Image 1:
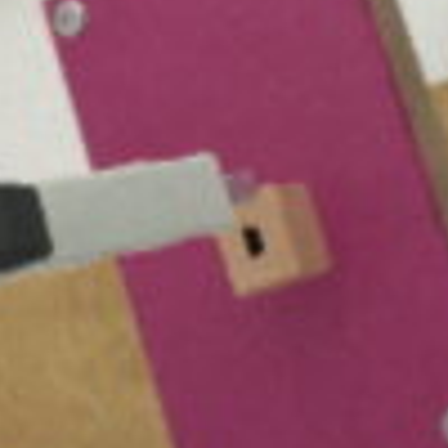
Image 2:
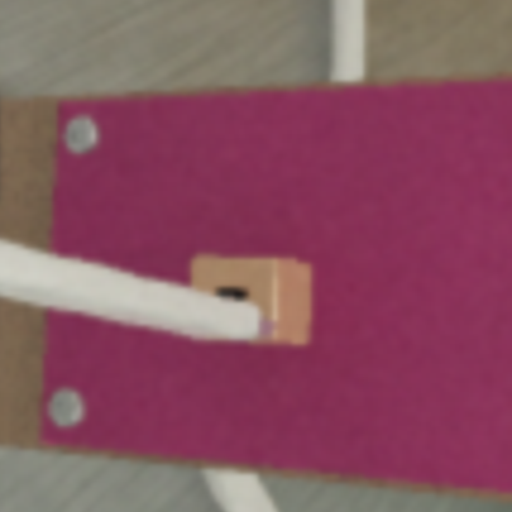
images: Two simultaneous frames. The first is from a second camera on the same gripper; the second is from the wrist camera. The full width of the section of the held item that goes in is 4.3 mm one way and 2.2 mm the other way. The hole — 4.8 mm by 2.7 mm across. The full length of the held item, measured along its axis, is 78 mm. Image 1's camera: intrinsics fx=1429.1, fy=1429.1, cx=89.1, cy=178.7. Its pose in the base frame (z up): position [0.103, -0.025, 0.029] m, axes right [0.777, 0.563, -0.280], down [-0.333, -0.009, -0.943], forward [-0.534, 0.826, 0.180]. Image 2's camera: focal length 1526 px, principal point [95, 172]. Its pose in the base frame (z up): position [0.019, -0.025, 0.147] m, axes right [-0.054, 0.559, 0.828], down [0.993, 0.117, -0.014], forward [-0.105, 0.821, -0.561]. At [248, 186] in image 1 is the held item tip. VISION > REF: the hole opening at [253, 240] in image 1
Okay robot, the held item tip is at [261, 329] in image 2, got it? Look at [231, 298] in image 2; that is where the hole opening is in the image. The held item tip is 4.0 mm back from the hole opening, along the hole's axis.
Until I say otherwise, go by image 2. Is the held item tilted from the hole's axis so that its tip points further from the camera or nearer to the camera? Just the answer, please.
Nearer
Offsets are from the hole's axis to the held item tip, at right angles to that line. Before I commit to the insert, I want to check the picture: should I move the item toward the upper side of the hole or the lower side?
Move it toward the upper side in the picture.
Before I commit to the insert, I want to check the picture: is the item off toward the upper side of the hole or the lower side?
It's off toward the lower side in the picture.
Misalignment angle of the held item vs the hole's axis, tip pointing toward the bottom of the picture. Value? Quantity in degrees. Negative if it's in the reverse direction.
5
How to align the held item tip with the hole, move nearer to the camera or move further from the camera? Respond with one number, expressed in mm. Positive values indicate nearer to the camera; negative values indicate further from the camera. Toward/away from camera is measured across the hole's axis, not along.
-6.7
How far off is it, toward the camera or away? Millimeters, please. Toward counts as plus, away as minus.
+6.7 mm
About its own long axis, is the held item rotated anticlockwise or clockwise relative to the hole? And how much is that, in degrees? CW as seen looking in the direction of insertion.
Hard to tell from this view: somewhere between 11 deg clockwise and 23 deg anticlockwise. I'd look again from closer, or from another side.
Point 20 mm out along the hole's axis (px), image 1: [179, 248]
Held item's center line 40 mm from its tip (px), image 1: [63, 221]
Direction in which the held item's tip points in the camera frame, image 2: [0.60, 0.20, 0.77]
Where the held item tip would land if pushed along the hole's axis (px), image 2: [275, 330]
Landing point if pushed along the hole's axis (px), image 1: [262, 186]
